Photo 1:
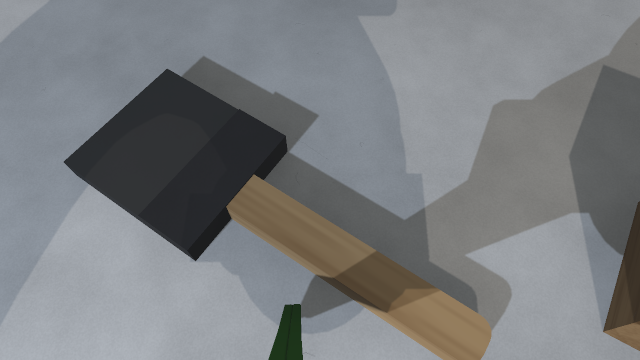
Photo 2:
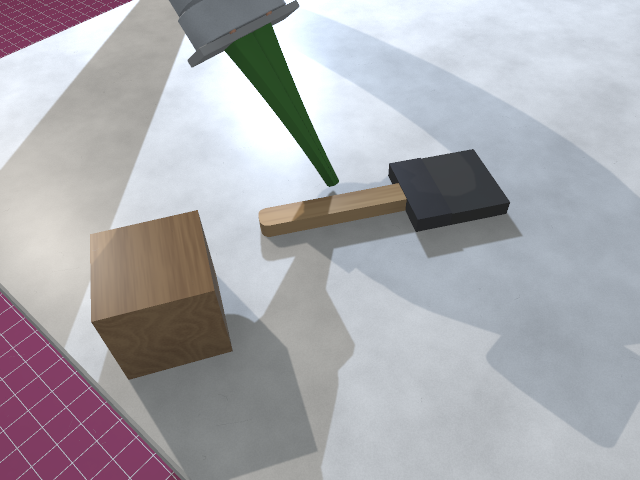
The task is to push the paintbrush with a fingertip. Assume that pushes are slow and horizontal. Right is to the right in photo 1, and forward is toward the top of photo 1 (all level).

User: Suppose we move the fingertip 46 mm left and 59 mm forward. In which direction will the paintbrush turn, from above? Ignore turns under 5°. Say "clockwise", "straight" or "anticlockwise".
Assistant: clockwise

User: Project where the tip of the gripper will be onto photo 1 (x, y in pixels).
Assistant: (192, 174)

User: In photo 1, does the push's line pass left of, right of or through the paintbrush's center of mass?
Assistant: Left of it
